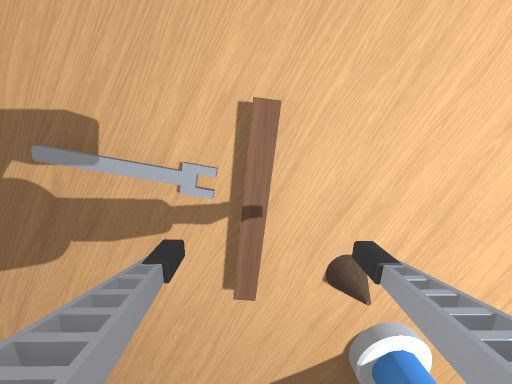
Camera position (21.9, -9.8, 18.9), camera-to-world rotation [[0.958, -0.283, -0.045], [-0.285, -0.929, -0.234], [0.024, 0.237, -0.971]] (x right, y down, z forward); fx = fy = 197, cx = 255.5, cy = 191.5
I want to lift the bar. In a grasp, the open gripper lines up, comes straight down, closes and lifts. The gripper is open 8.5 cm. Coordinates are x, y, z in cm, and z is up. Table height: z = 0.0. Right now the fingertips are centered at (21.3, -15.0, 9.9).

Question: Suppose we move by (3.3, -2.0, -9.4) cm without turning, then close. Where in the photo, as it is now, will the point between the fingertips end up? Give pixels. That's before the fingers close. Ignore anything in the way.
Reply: (298, 207)

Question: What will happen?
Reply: A finger hits the bar on the way in.

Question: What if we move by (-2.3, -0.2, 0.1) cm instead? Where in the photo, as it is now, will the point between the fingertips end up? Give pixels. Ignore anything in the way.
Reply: (226, 265)

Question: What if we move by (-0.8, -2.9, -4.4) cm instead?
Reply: (264, 254)

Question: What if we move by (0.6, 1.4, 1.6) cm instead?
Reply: (279, 236)

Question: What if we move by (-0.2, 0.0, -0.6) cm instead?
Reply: (264, 244)

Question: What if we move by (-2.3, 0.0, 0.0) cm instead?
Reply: (225, 261)

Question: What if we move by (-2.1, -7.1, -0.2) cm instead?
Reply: (266, 357)

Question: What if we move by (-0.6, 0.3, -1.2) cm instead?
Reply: (256, 236)
